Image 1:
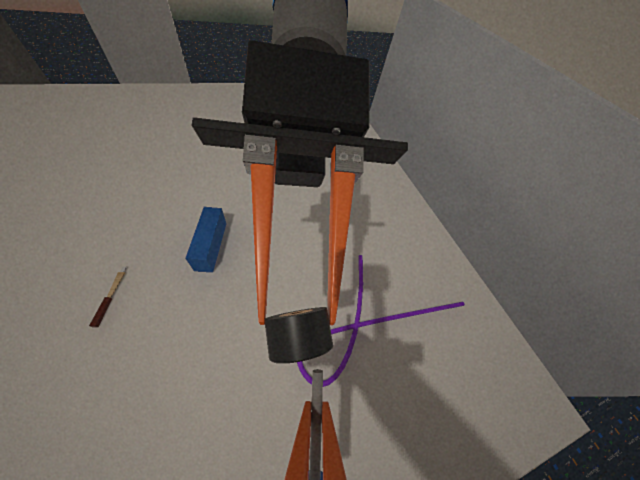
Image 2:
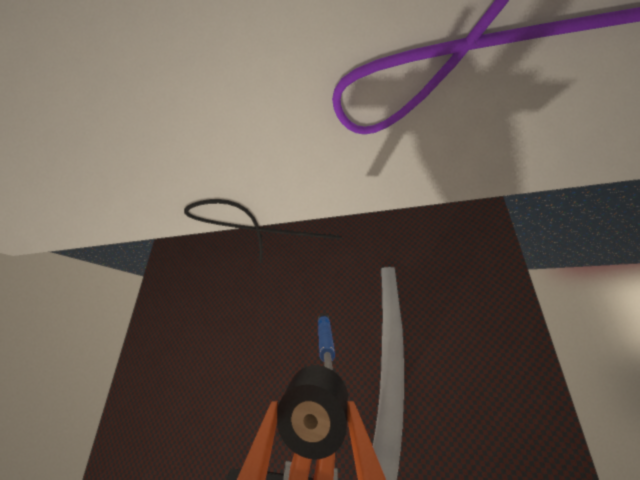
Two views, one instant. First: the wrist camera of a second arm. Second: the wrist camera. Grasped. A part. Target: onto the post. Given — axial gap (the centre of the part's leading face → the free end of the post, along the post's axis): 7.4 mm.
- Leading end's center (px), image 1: [301, 352]
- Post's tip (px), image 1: [317, 371]
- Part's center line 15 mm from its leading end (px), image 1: [297, 323]
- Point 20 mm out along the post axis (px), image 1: [319, 330]
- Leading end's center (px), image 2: [318, 395]
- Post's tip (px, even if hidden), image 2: [331, 396]
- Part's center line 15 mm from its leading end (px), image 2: [312, 413]
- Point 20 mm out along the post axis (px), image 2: [334, 422]
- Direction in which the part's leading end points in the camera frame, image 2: [0.17, 0.04, 0.98]
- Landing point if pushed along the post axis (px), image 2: [317, 387]
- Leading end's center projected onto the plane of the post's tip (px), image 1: [301, 367]

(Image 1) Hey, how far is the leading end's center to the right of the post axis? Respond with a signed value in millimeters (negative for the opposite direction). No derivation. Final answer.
-8.7

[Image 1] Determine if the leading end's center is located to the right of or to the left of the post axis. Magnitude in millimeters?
8.7 mm left

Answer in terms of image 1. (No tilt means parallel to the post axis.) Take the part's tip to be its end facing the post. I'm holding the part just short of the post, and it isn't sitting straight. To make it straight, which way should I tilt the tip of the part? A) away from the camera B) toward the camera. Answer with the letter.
A

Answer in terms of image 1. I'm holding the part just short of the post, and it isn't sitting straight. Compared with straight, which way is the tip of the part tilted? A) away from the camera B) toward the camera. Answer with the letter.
B

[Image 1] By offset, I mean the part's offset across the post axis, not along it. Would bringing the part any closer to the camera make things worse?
No

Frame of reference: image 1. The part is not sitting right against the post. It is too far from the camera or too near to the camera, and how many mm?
Too far from the camera, by 4.3 mm.

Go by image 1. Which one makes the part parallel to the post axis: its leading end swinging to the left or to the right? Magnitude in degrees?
11° left

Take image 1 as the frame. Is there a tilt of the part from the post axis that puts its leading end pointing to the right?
Yes

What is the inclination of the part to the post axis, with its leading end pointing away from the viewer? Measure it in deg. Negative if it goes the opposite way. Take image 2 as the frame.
5

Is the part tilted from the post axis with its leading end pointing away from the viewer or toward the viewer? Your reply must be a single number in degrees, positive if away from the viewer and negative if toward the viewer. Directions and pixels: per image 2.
5

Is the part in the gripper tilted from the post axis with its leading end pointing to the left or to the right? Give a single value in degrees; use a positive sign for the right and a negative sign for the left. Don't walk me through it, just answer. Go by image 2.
11

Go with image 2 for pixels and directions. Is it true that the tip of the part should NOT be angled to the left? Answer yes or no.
no

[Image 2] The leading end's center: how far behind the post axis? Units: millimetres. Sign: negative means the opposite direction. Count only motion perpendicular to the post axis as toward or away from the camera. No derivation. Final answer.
-5.8

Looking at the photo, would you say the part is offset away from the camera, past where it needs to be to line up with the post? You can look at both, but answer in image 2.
No
